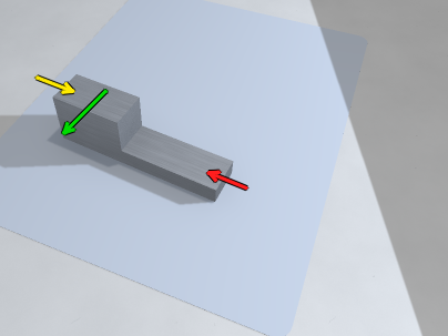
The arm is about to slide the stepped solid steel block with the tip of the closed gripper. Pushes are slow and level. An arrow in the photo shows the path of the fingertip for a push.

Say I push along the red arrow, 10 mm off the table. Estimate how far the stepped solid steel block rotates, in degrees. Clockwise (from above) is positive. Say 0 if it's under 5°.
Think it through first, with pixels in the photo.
The push goes from [246, 187] to [209, 172].
In the photo, it goes mostly left.
The center of mass is at [122, 131]. Projected to the push's height, it's at [123, 139].
The push's line passes through the center of mass.
Pushing left, through the center of mass, slides it with almost no turn.
Answer: 0
